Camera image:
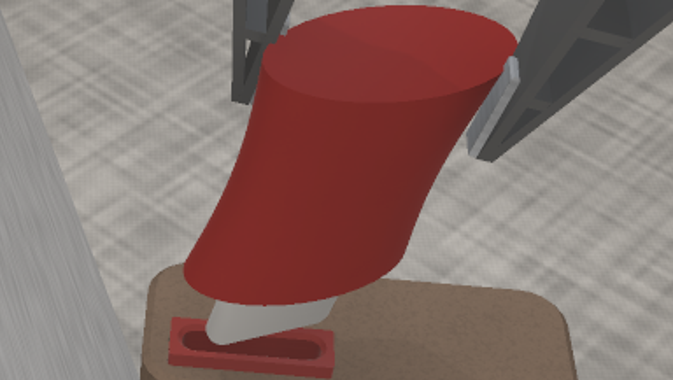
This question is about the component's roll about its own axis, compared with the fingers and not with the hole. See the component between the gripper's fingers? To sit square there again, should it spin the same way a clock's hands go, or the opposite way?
It should spin the same way as a clock's hands, by 29°.
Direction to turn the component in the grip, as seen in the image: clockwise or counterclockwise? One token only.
clockwise
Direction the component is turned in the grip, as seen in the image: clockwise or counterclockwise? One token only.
counterclockwise
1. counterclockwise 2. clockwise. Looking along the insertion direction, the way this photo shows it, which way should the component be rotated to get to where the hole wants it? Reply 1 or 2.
2
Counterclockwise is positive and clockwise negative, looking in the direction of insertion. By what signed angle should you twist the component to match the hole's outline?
-29°
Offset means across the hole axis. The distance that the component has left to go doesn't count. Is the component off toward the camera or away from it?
away
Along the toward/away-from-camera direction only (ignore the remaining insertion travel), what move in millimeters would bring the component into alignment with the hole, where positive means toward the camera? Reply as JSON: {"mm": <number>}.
{"mm": 1.7}
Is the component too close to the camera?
No.
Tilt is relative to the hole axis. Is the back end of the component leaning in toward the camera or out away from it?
toward
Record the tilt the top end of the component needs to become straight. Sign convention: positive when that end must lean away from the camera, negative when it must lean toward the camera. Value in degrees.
5°
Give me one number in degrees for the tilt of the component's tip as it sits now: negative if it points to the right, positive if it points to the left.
+11°
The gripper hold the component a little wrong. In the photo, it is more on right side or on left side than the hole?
Right side
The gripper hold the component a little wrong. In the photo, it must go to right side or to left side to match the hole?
Left side
